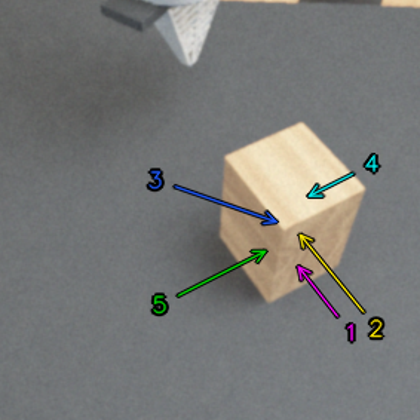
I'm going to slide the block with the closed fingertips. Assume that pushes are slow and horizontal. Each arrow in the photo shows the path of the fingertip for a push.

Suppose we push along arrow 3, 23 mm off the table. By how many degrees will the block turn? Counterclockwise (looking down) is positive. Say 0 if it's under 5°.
11
